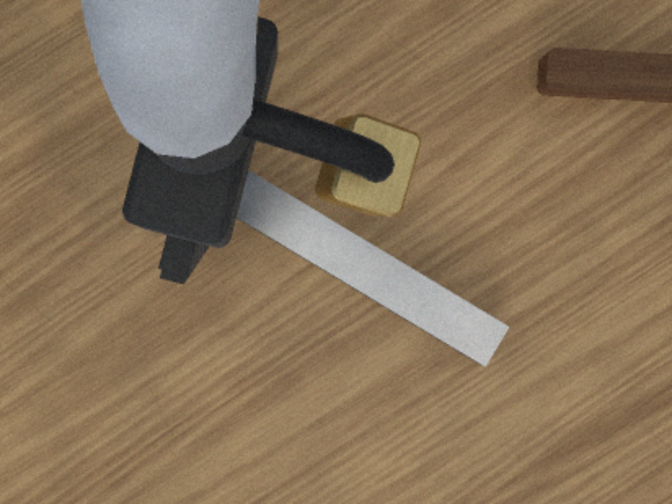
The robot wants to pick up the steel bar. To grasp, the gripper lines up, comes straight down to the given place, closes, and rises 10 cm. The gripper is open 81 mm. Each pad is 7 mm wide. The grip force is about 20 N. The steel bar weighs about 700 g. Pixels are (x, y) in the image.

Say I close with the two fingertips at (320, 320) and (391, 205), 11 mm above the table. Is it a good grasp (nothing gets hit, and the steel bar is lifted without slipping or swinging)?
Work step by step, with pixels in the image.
Way in: clear.
The fingers overlap it by 6 mm from their tips.
Width at the pads: 27 mm
Once gripped, the pads press on it head-on.
Weight: about 700 g
Center of mass: (356, 263), 1 mm horizontally from the middle of where it's gripped
The pads can hold that.
Answer: Yes.
